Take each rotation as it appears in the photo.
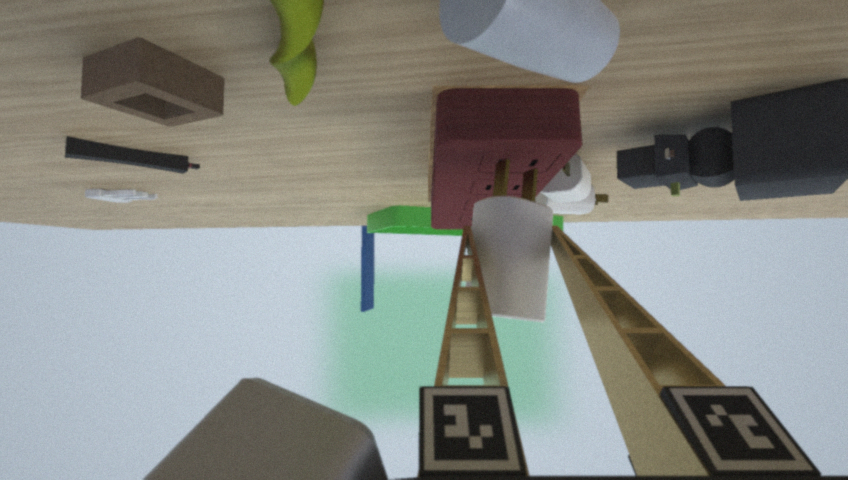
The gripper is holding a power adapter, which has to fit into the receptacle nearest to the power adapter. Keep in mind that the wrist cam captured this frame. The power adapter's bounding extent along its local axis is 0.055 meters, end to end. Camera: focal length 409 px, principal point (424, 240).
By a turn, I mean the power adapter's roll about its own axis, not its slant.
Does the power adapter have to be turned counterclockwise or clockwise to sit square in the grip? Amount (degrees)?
counterclockwise, 26.3°
